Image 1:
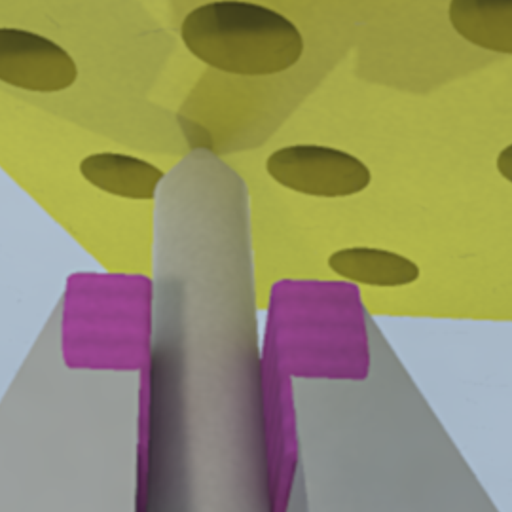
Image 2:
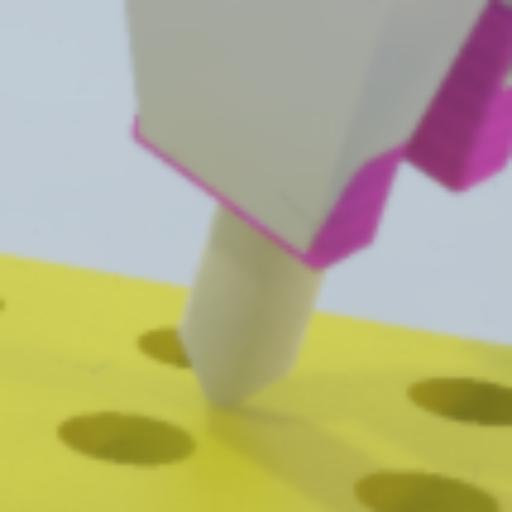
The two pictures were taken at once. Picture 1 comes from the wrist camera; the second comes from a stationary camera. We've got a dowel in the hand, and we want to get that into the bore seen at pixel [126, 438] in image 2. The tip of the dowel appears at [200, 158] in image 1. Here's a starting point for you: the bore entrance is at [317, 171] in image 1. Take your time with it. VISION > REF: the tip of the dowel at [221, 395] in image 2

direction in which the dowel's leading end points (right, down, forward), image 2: [-0.16, 0.82, 0.56]
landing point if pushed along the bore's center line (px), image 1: [201, 152]
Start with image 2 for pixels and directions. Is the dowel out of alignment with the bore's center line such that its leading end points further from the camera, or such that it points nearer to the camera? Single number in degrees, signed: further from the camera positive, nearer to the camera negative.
+20
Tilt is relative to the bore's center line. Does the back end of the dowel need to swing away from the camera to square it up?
Yes
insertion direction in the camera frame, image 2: [-0.07, 0.97, 0.23]
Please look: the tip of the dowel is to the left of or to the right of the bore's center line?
right
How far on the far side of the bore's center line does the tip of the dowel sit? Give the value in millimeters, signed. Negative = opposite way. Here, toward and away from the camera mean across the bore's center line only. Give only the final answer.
+11
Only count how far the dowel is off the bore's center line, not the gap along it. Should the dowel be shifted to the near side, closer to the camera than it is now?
Yes
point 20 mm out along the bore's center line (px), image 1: [289, 343]
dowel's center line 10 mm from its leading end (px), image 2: [250, 305]
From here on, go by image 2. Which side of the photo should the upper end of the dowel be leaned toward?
The left.
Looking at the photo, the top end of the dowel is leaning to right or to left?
right
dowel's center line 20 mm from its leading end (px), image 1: [203, 297]
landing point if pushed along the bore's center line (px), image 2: [220, 403]
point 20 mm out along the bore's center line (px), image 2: [150, 200]
